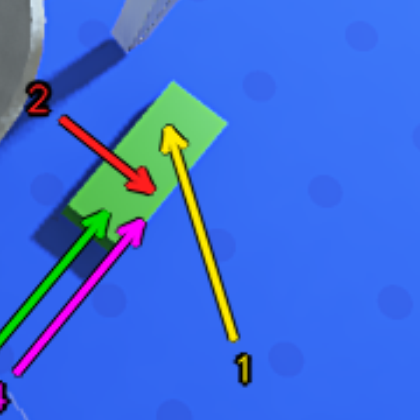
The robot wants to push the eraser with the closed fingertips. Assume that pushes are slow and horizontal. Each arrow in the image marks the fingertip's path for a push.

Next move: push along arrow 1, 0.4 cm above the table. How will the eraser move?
It slides, and turns counterclockwise by about 30° (seen from above).

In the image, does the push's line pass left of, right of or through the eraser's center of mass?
Right of it

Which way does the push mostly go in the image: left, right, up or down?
up
